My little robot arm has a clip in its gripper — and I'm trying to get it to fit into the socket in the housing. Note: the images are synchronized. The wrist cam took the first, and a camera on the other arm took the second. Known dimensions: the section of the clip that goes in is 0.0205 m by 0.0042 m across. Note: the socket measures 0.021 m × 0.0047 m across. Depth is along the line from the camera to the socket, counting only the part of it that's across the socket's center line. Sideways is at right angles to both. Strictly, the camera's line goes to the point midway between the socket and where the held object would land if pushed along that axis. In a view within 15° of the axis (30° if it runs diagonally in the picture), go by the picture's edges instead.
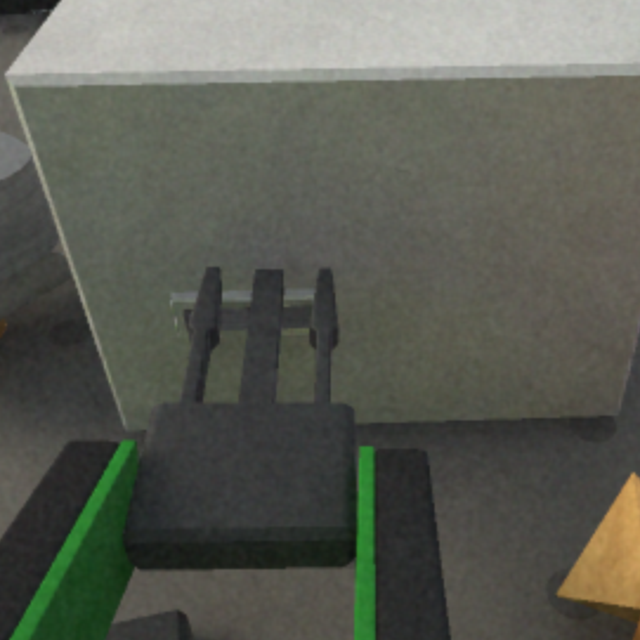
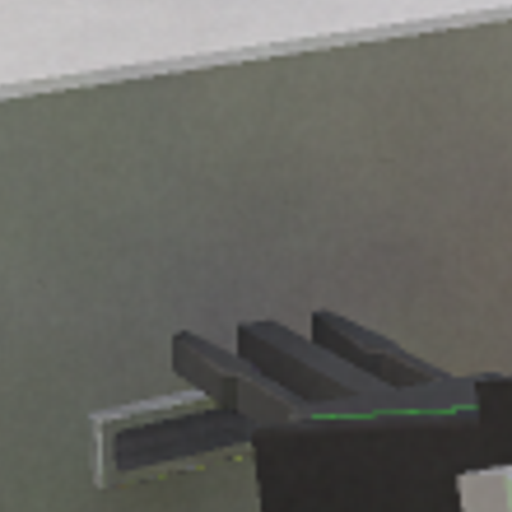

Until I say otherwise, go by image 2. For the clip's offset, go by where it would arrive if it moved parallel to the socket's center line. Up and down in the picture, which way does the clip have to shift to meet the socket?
Down

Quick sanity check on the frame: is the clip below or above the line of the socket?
Above

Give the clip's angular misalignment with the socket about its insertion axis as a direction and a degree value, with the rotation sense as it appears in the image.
clockwise 4 deg

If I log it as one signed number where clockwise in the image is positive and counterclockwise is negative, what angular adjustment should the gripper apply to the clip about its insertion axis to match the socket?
-4°

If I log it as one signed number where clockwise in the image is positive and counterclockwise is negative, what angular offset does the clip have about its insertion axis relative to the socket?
4°
